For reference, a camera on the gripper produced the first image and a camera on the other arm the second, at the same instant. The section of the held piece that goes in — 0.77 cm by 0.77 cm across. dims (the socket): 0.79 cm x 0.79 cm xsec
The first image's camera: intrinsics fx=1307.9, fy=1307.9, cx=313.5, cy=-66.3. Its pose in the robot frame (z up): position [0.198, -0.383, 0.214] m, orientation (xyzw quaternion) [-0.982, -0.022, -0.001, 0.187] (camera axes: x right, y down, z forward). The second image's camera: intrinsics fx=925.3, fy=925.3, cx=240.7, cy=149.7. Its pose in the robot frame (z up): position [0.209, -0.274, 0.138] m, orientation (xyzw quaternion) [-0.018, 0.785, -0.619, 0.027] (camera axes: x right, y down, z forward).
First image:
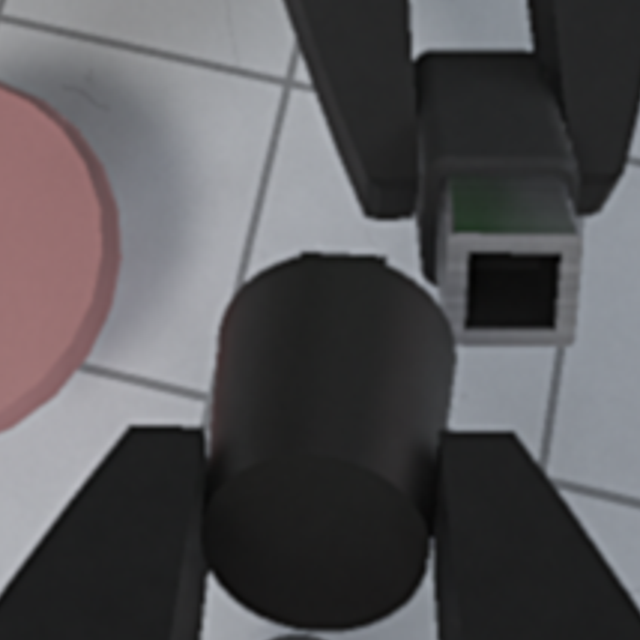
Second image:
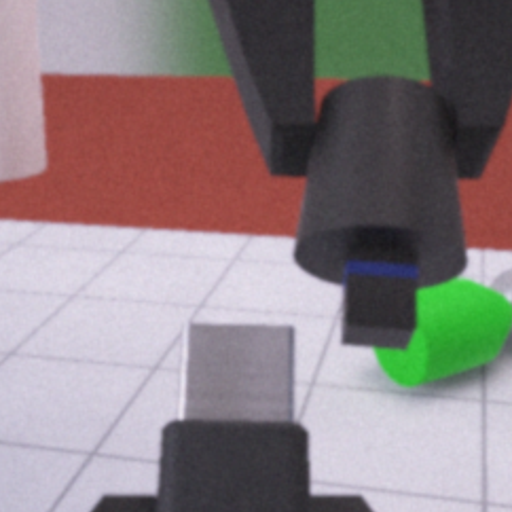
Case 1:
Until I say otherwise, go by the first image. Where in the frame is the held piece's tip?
[343, 287]
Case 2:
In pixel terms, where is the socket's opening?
[512, 291]
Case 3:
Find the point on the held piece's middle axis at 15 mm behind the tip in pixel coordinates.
[330, 402]
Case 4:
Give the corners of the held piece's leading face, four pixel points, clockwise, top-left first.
[300, 249], [387, 253], [385, 326], [300, 321]
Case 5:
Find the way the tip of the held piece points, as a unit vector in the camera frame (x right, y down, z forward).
[0.09, -0.35, 0.93]
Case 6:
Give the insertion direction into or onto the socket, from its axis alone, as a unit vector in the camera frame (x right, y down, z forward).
[0.02, -0.35, 0.94]
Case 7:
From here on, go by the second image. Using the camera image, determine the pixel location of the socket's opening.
[239, 340]
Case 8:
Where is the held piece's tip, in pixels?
[377, 338]
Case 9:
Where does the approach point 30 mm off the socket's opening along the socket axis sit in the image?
[246, 109]
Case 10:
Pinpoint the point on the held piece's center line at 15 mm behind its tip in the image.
[380, 215]
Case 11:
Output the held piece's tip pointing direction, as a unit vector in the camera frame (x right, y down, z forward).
[-0.09, 0.87, -0.48]
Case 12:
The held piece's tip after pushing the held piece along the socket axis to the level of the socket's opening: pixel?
[377, 342]
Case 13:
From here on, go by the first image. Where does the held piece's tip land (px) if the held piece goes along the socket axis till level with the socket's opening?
[343, 285]
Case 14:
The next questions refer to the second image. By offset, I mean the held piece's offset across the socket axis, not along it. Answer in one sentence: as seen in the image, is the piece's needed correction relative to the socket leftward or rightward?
Its needed correction is leftward.
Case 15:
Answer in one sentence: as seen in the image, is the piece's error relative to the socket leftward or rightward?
Its error is rightward.
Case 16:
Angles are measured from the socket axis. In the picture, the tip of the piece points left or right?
left
